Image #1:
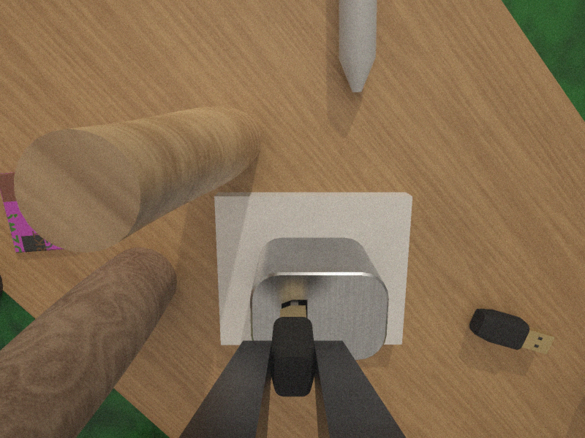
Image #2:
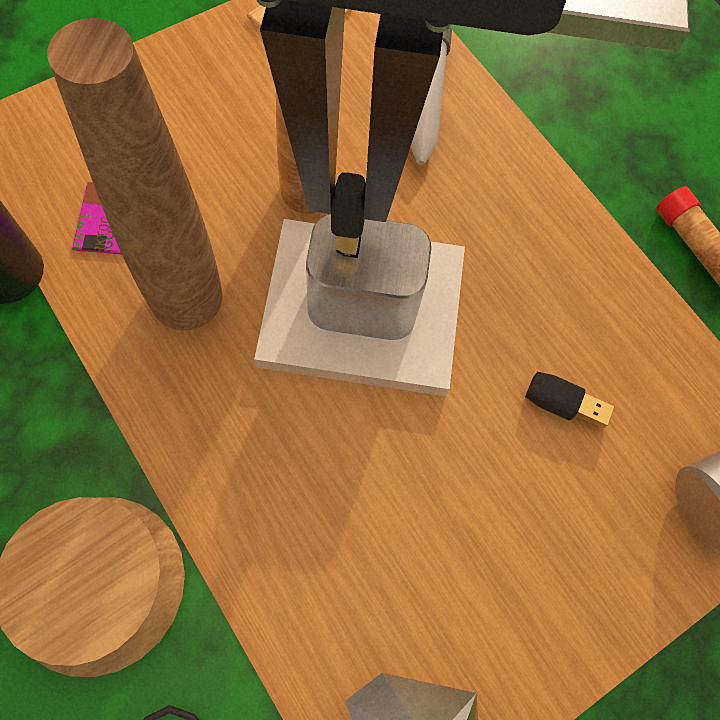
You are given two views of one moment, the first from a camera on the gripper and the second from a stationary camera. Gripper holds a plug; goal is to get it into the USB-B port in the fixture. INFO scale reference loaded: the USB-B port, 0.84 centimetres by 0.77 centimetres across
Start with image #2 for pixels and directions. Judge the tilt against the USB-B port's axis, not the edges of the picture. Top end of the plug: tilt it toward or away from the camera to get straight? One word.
toward
